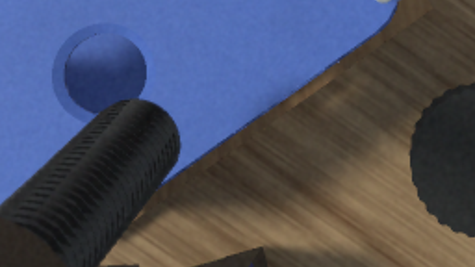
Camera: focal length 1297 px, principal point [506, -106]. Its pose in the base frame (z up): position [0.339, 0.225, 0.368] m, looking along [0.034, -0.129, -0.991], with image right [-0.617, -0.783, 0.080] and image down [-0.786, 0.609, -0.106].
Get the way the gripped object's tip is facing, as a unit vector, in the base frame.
[0.13, -0.20, -0.97]
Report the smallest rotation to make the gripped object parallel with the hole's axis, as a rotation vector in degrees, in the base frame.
[11, 8, 0]
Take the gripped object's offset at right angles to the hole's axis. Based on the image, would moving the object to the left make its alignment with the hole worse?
No
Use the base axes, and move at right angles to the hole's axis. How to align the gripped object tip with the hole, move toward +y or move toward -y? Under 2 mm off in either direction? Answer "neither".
+y
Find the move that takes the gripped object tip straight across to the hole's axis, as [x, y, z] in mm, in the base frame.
[16.7, 4.4, 0.0]
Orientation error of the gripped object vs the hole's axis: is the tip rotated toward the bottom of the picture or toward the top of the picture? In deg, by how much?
13° up
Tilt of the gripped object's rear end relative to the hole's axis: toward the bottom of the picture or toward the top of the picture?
down
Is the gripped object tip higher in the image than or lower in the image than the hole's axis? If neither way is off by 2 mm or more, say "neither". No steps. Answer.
lower
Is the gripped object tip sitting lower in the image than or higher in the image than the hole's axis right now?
lower
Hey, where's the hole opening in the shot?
[103, 74]
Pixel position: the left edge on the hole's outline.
[62, 74]
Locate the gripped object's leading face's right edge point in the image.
[178, 141]
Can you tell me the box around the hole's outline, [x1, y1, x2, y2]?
[62, 33, 145, 115]
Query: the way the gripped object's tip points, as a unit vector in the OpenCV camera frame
[0.00, -0.12, 0.99]
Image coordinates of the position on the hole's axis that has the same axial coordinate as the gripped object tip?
[56, 80]
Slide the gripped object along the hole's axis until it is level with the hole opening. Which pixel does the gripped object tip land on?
[172, 126]
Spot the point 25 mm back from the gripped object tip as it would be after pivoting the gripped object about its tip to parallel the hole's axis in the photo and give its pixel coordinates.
[103, 154]
